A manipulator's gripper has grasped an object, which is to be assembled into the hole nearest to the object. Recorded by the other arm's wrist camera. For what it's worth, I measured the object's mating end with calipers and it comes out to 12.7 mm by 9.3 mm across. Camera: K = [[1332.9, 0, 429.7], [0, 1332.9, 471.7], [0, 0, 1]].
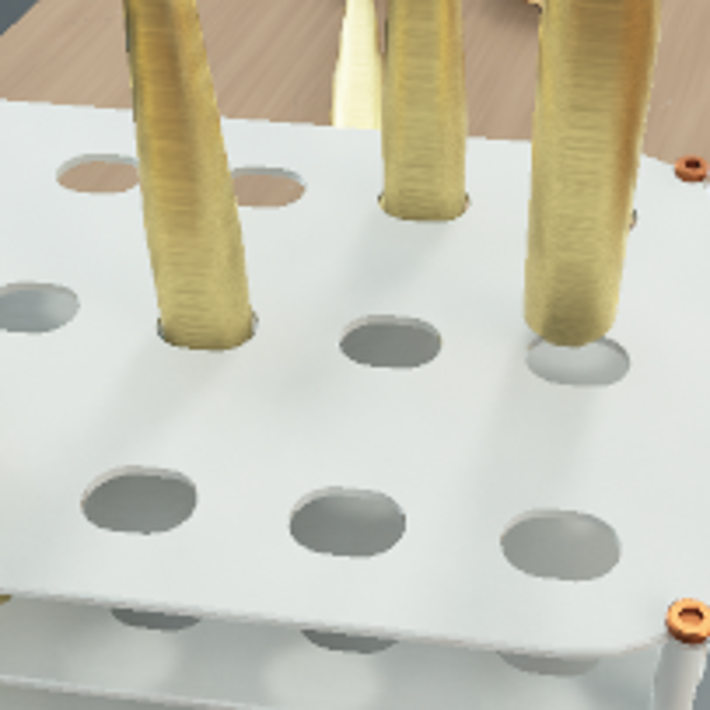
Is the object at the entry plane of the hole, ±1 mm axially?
yes
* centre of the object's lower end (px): (567, 331)
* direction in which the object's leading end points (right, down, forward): [0.02, 0.54, 0.84]

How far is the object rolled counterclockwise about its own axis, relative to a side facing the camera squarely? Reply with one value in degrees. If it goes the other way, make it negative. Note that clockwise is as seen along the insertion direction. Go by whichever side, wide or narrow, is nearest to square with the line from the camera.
-0.7
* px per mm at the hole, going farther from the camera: 4.9
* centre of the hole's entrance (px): (577, 358)
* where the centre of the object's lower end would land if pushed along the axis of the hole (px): (566, 334)

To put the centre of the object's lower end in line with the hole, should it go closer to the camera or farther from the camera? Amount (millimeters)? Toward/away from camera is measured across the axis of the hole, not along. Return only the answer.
closer, 4.8 mm

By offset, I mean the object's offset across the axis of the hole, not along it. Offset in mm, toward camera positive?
-4.8 mm

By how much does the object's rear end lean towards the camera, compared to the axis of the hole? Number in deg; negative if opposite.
11.1

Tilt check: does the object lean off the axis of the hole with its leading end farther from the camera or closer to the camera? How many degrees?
farther, 11.1°

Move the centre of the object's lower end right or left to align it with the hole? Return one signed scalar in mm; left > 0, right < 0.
-1.8

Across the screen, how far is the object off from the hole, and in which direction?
1.8 mm to the left
